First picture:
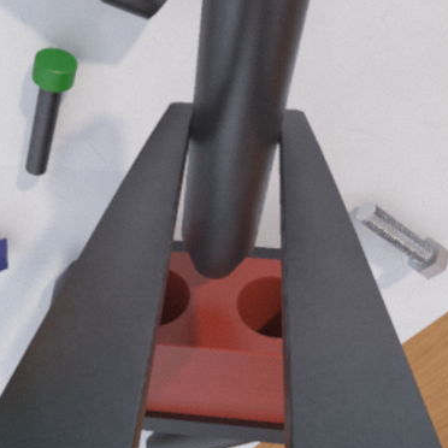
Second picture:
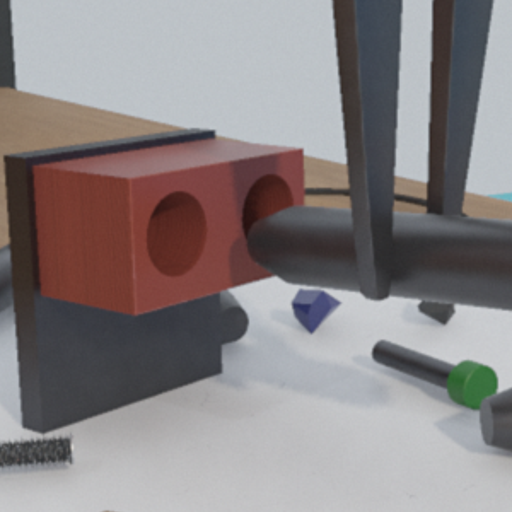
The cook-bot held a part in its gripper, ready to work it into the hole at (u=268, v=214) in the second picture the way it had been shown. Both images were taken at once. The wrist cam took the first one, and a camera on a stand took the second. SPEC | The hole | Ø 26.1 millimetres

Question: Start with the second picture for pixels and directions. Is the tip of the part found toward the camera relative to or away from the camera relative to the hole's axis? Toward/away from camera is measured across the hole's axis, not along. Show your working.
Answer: The second picture: tip at (263, 241), hole at (268, 214)
The first picture: tip at (214, 262), hole at (152, 295)
Let g be the gap along the axis, d the offset away from the second picture's camera, and s the offset downward in the second picture
s ≈ 8.9 mm
In the second picture it looks -0.5 mm out along the axis: 0.76 g + 0.64 d - 0.01 s = -0.5
In the first picture it looks 21.0 mm across the axis (right is positive): -0.91 d + 0.41 s = 21.0
Solving: g = 15.5 mm, d = -19.1 mm
Final answer: toward
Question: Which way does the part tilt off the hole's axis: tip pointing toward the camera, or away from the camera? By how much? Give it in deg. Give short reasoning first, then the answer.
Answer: If it were straight, the part would be seen about 50° from end-on
It's seen about 45° from end-on
Its tail end leans 50 - 45 = 5° toward the camera, so its tip points away from the camera
Final answer: away, 5 degrees
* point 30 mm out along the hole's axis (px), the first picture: (149, 235)
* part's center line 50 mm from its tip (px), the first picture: (231, 151)
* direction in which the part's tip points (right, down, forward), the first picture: [-0.07, 0.71, 0.70]
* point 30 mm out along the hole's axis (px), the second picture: (341, 224)
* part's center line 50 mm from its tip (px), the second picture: (388, 253)
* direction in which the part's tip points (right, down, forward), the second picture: [-0.73, -0.11, 0.67]
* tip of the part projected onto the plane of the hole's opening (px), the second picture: (226, 236)
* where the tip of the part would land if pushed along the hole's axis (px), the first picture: (212, 291)
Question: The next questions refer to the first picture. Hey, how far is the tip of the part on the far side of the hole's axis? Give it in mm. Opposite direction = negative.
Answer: 1.9
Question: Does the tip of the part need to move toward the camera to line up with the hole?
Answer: yes
